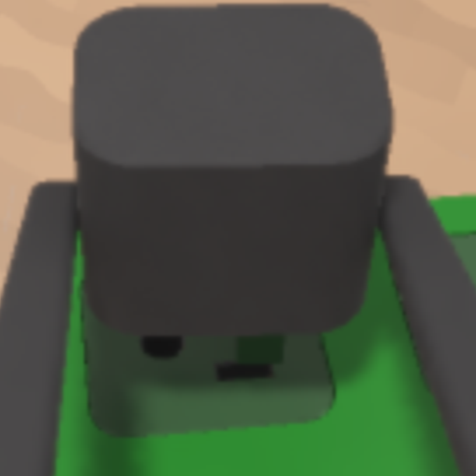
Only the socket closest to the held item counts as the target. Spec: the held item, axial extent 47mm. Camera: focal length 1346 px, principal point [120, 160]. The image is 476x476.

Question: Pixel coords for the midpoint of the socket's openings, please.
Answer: [202, 337]

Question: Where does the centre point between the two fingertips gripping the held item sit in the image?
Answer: [224, 190]

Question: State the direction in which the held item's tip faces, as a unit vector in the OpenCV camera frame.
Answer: [0.03, 0.69, 0.72]

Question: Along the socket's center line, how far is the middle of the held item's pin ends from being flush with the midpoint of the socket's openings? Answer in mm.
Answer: 6.9 mm

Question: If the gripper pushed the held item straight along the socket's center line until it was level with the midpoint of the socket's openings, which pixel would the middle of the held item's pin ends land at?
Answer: [218, 354]

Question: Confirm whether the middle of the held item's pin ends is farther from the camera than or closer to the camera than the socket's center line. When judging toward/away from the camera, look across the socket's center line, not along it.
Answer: closer

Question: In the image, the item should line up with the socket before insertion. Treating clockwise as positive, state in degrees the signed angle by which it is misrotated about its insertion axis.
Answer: +5°

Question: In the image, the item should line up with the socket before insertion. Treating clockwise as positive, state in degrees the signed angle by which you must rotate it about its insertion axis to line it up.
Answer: -5°

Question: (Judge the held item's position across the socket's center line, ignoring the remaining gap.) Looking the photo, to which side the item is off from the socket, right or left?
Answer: Right

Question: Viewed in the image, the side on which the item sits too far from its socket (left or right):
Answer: Right

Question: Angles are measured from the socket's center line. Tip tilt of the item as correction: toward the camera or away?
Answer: As correction, the tip should be tilted 2° toward the camera.

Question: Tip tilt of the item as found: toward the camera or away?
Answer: As found, the tip is tilted 2° away from the camera.
